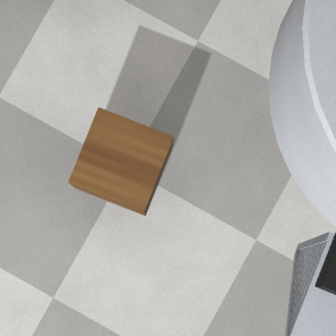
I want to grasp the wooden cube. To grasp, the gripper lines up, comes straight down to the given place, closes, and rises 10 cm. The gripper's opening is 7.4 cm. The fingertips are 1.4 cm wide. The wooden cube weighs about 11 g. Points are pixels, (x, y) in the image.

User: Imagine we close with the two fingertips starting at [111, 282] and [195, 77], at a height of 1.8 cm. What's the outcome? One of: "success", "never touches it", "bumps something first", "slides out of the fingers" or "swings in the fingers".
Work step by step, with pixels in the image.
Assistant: Way in: clear.
The fingers overlap it by 0.9 cm from their tips.
Width at the pads: 2.6 cm
Once gripped, the pads press on it head-on.
Weight: about 11 g
Center of mass: [122, 163], 1.1 cm horizontally from the middle of where it's gripped
The pads can hold that.
Answer: success
